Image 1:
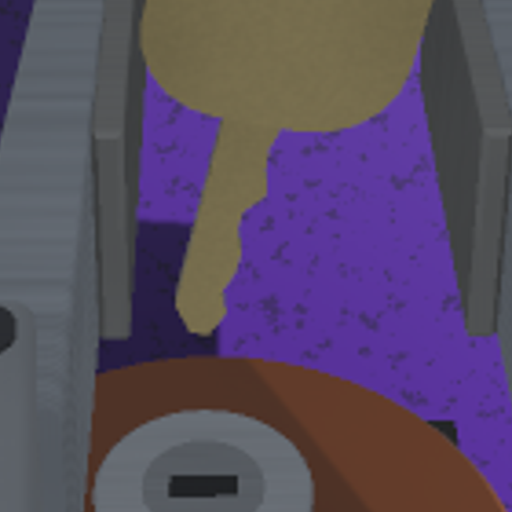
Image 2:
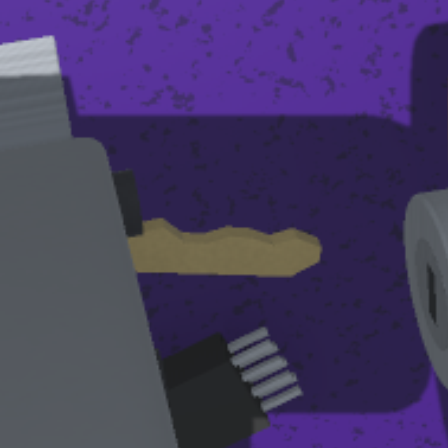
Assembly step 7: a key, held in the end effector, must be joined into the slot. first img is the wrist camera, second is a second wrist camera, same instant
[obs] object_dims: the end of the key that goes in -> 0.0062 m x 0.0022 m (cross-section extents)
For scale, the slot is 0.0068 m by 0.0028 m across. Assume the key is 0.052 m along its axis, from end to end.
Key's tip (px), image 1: (199, 326)
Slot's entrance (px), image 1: (203, 486)
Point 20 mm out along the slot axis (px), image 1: (202, 328)
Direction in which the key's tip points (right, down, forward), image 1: [-0.22, 0.88, 0.43]
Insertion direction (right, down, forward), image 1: [-0.01, 0.89, 0.46]
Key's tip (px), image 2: (318, 249)
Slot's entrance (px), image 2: (432, 294)
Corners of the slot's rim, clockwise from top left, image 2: (427, 260), (435, 275), (437, 327), (429, 312)
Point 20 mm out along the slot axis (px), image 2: (245, 323)
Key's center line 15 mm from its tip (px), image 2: (188, 245)
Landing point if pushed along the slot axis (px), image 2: (399, 236)
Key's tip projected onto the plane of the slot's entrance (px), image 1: (199, 395)

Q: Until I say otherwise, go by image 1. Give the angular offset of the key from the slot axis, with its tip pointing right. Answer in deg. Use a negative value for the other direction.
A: -12

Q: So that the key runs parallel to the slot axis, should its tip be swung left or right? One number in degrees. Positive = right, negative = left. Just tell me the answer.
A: 12

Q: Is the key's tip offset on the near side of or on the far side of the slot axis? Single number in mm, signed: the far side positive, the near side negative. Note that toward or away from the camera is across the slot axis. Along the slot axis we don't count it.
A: 12.5

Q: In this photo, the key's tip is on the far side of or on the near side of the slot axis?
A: Far side

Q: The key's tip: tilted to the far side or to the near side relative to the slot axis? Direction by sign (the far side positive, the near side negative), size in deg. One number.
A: -1
